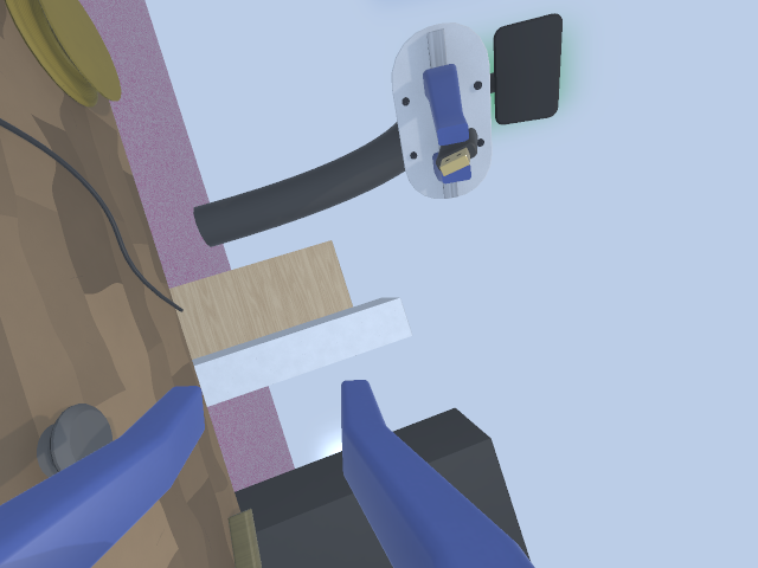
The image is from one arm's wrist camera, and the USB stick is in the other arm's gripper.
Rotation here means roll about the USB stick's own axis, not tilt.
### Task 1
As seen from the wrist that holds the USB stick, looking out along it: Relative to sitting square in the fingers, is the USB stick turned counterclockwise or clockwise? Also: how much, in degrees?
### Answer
clockwise, 18°
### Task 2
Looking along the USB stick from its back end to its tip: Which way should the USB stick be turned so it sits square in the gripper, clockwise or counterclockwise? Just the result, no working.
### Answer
counterclockwise
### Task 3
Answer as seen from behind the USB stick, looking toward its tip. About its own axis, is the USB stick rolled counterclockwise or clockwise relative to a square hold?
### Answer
clockwise
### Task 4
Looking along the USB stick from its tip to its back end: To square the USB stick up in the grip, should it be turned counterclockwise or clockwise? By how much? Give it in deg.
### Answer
clockwise, 18°
